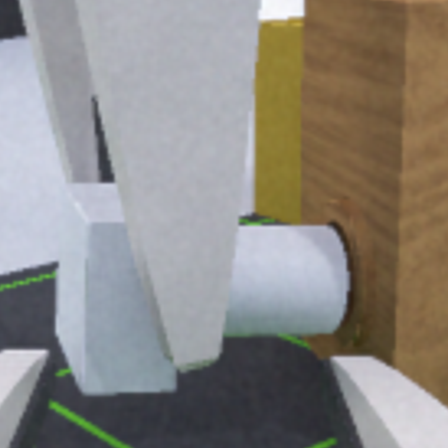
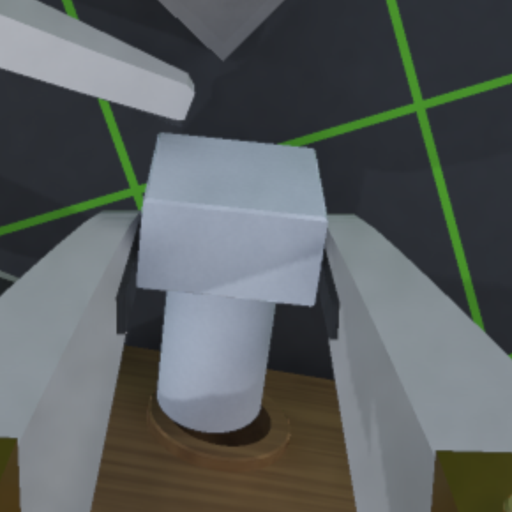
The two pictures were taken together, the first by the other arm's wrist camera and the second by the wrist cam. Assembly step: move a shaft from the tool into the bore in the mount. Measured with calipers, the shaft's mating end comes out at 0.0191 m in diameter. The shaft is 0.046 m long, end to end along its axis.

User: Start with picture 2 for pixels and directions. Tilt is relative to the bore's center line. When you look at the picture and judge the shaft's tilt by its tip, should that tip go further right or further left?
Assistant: The tip should go further left.
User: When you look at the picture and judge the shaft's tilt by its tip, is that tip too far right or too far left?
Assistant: The tip is too far right.
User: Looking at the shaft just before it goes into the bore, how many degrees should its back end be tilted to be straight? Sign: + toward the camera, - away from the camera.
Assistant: -6°
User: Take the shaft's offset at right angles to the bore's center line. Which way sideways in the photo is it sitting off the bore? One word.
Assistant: left
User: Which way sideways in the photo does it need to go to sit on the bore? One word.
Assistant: right
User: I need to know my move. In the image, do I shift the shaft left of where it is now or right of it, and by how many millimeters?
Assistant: Right of it, 2.5 mm
